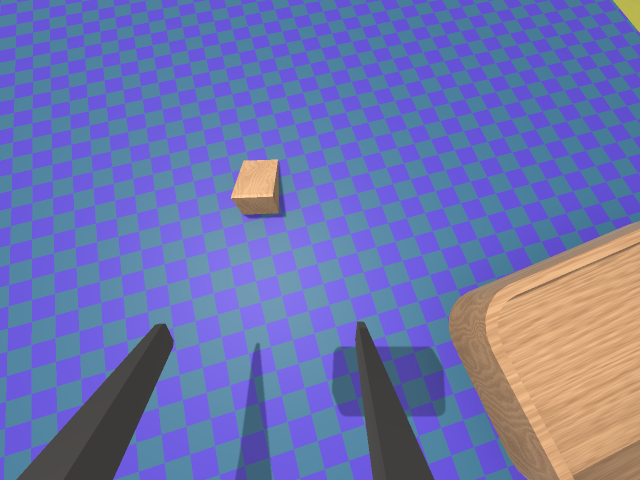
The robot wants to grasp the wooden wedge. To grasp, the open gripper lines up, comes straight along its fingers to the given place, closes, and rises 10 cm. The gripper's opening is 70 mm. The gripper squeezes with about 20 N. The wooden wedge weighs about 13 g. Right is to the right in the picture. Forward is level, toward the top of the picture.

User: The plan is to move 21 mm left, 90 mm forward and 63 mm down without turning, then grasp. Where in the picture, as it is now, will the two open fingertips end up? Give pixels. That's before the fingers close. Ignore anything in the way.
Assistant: (206, 189) and (307, 189)

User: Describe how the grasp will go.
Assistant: It's held firmly, and lifts cleanly.
